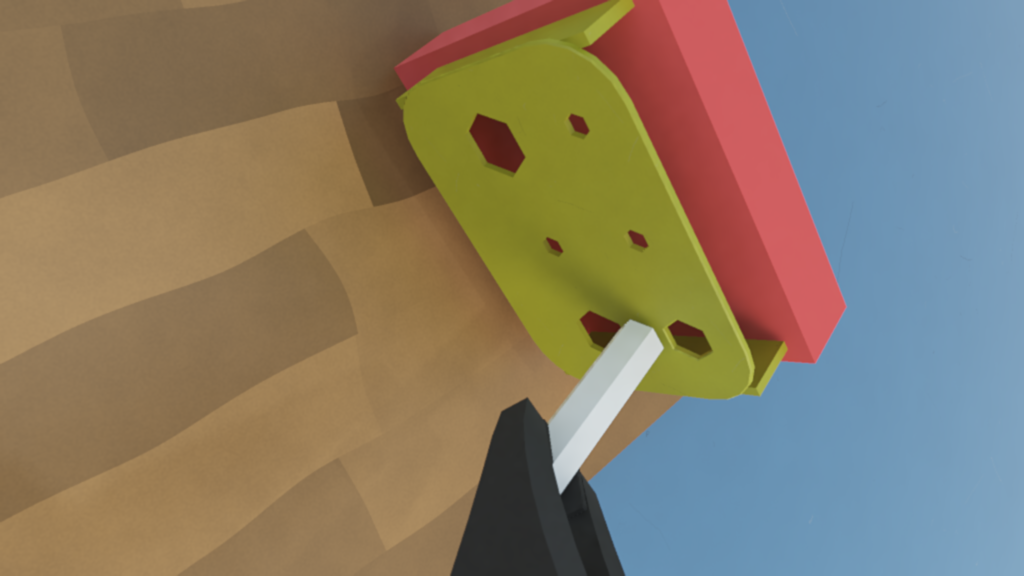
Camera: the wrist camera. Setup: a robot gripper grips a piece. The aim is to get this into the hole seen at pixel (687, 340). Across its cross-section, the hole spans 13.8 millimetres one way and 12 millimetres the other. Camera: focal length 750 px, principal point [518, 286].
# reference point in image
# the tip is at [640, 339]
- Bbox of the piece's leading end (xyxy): [620, 320, 662, 357]
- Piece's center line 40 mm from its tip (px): [563, 443]
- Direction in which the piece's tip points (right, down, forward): [0.56, -0.59, 0.58]
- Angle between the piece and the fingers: 41.9°
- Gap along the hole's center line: 1.6 mm
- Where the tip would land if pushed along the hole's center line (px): [643, 335]
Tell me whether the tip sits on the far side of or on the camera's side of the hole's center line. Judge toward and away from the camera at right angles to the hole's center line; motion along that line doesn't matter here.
Far side
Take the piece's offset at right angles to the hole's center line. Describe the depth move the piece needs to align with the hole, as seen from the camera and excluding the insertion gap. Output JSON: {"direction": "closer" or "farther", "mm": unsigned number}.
{"direction": "closer", "mm": 9.5}
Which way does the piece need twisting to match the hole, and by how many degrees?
Clockwise, 3.3°
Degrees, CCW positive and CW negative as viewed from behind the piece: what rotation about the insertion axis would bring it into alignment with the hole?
-3.3°
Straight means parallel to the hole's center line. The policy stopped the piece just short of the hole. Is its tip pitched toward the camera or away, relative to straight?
Its tip is pitched away from the camera.
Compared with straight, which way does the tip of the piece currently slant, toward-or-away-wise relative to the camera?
Away from the camera
